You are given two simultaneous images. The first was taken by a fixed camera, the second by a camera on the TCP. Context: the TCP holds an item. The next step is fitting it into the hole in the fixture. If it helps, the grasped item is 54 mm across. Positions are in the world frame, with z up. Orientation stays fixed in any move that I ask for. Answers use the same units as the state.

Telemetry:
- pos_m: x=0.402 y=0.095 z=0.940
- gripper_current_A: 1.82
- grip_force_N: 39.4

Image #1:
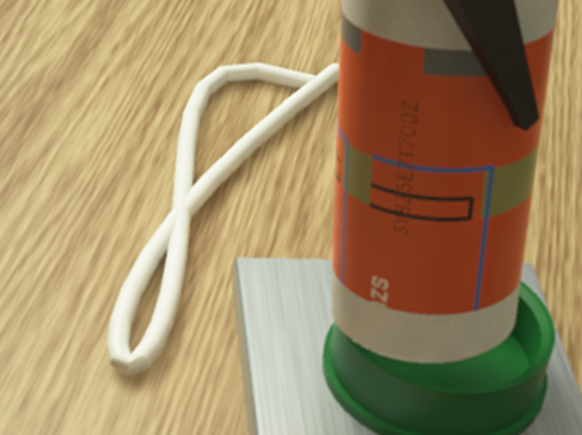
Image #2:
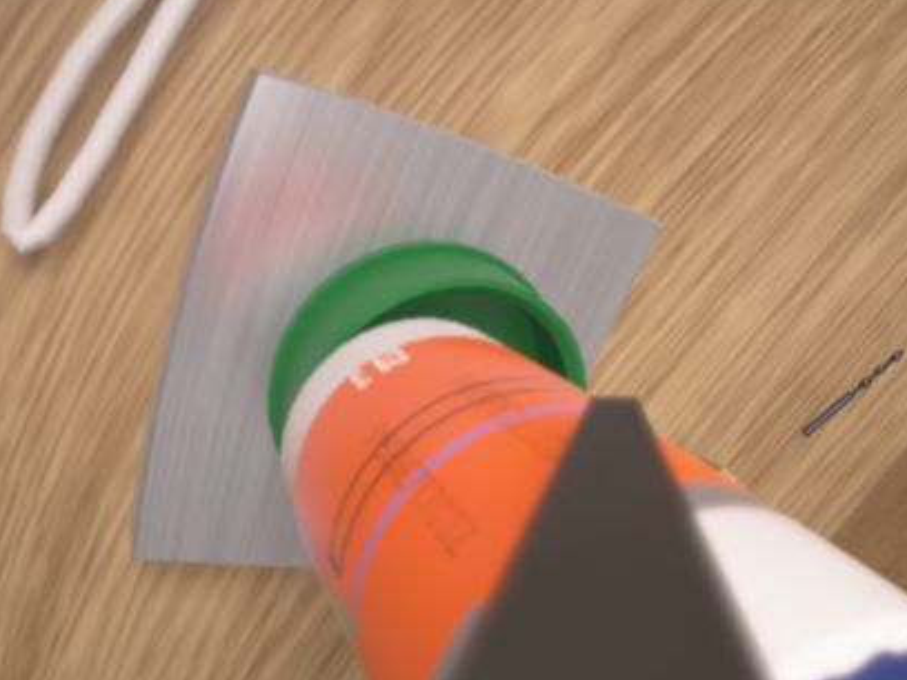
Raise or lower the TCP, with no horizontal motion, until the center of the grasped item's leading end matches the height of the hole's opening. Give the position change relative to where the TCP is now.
x=0.000 y=0.000 z=-0.004
